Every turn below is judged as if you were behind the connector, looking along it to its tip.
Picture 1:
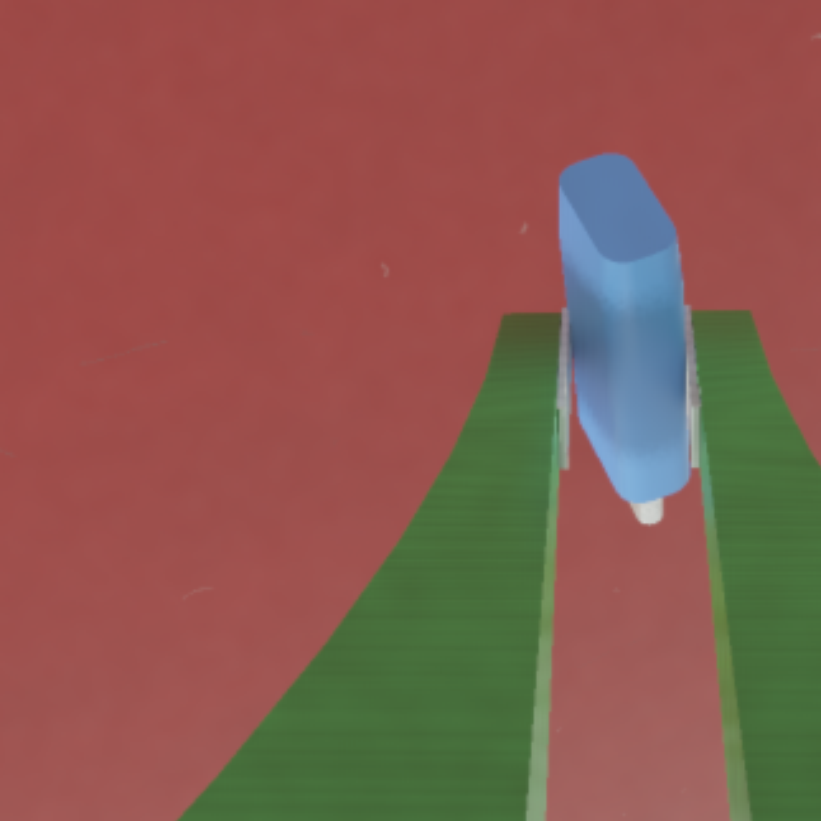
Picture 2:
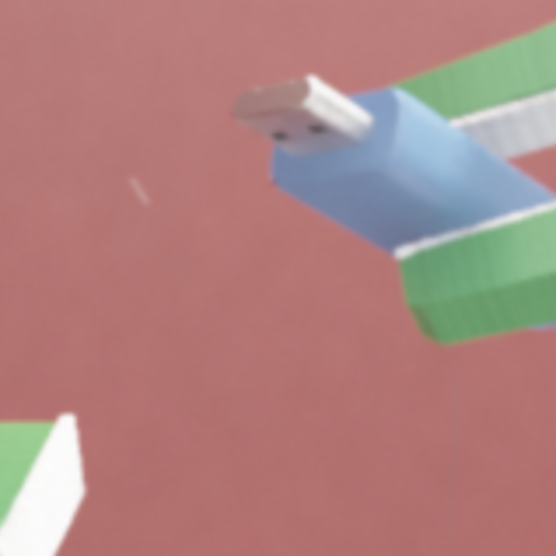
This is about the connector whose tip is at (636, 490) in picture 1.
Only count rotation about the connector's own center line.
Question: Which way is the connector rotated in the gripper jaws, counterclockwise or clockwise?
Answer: Counterclockwise

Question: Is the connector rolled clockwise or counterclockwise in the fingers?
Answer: Counterclockwise
